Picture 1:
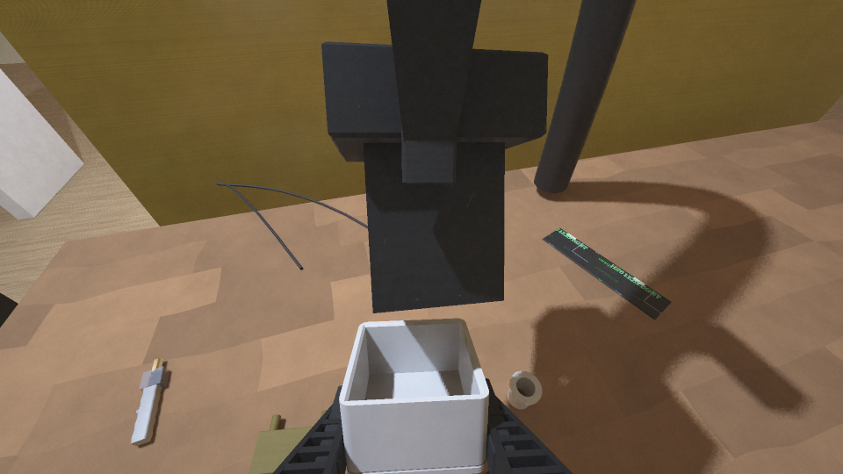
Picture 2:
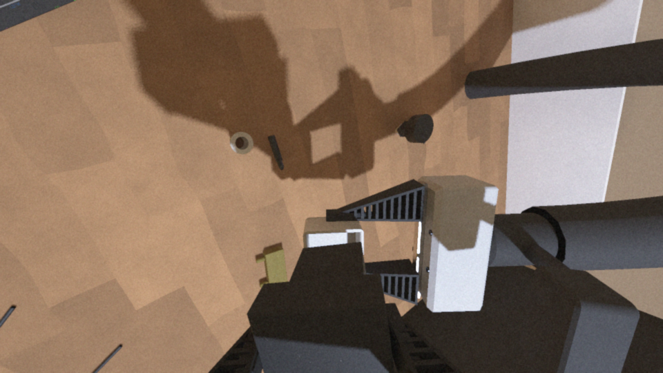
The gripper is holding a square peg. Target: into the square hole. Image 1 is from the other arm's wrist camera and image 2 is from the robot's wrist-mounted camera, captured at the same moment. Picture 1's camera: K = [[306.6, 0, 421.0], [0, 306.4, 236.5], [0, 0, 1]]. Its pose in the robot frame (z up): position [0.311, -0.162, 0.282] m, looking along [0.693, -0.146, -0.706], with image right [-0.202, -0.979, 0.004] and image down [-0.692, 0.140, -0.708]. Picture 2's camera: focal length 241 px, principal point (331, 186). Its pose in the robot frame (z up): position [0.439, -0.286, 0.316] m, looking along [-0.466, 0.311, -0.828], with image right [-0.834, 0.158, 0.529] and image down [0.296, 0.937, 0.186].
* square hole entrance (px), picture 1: (413, 353)
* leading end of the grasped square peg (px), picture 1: (427, 287)
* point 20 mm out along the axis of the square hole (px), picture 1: (412, 306)
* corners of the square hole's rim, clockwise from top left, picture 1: (365, 325), (459, 321), (480, 391), (347, 398)
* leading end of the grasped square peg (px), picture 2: (336, 271)
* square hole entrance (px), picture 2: (334, 257)
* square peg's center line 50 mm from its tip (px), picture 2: (329, 329)
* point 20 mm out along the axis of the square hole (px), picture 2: (335, 272)
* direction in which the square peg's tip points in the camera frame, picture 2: [0.09, -0.24, 0.97]
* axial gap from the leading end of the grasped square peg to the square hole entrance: 28 mm
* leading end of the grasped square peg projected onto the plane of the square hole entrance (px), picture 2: (334, 251)
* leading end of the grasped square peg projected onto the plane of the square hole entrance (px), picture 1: (428, 352)
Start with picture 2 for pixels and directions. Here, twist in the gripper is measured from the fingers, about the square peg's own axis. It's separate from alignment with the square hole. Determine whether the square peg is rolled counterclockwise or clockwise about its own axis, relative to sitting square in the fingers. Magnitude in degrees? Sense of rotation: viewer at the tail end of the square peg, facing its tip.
counterclockwise, 8°
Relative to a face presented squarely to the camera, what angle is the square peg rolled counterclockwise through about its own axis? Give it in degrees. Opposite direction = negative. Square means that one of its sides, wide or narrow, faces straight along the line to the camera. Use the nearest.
15
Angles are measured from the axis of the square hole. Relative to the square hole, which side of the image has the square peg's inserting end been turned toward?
Right
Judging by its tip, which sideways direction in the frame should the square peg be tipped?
Left
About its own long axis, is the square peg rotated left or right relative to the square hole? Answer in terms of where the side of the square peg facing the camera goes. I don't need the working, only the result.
left
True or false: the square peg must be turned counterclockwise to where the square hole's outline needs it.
False
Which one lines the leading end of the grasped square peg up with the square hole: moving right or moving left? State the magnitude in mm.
left, 1 mm
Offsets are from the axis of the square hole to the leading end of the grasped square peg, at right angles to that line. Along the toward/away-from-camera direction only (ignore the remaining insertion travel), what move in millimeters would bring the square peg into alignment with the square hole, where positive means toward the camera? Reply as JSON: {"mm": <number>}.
{"mm": -6}
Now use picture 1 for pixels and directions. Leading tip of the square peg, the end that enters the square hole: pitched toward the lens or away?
Toward the lens
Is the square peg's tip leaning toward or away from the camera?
It's leaning toward the camera.
